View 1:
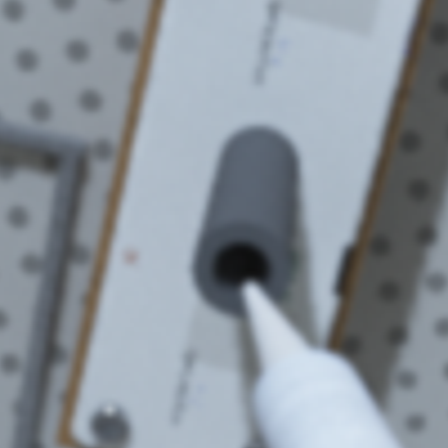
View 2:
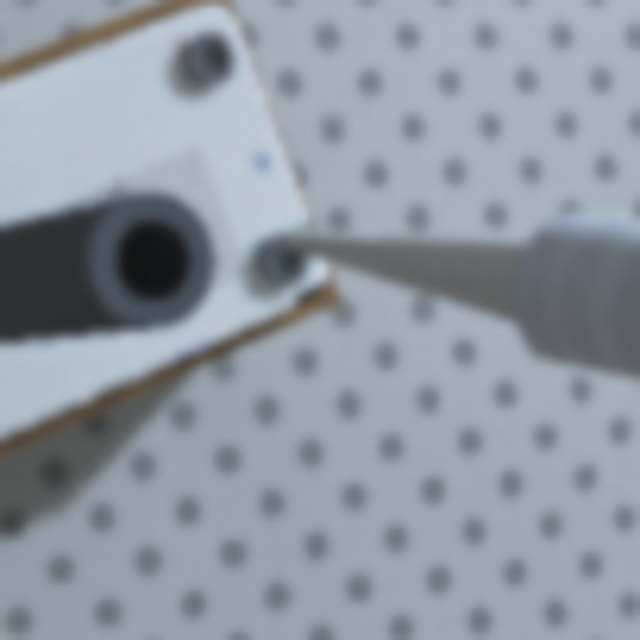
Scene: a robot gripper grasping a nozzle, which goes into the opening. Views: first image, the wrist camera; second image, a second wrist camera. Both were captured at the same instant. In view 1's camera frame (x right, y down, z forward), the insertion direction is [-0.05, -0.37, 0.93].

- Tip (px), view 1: (249, 289)
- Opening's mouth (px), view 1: (241, 270)
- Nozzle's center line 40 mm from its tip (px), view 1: (321, 429)
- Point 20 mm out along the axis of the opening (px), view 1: (232, 325)
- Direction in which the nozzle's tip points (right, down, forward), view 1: [-0.25, -0.37, 0.89]
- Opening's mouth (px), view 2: (153, 260)
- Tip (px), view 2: (288, 240)
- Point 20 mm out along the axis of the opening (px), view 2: (260, 243)
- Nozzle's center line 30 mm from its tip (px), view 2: (533, 281)
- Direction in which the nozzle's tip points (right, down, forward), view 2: [-0.47, -0.16, 0.87]
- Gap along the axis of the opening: 17.5 mm
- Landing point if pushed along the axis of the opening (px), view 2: (192, 256)
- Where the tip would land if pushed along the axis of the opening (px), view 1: (256, 243)
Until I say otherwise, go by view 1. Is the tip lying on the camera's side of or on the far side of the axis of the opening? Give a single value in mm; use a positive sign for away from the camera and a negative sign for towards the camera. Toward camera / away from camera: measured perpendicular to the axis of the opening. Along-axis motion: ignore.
-3.5
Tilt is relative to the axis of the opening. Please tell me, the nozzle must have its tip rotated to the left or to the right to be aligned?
To the right.
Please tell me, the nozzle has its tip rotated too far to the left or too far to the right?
Too far to the left.
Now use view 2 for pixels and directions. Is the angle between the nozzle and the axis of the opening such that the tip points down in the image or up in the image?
Up
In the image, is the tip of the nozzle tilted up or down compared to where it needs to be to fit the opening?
up
